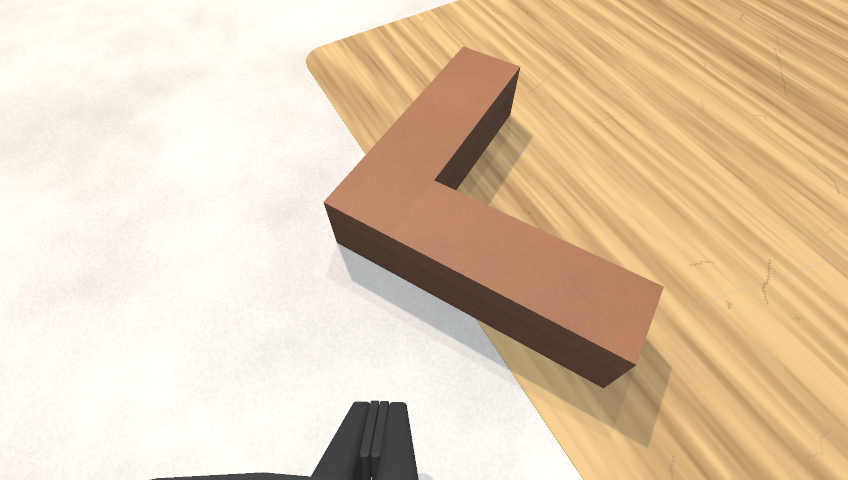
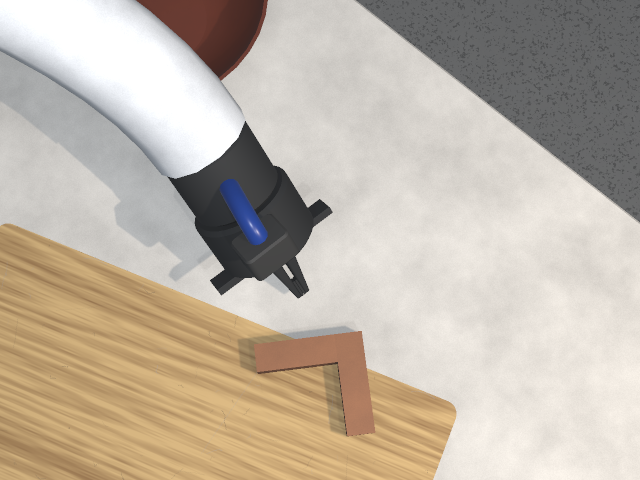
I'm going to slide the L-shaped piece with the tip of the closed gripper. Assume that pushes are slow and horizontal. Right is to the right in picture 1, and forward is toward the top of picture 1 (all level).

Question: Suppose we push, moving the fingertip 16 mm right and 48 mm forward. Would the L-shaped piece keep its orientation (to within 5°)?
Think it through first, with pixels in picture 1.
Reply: The push goes from [380, 412] to [450, 221].
In picture 1, it goes mostly up.
The center of mass is at [465, 202]. Projected to the push's height, it's at [466, 191].
The push's line passes through the center of mass.
Pushing up, through the center of mass, slides it with almost no turn.
Answer: Yes.
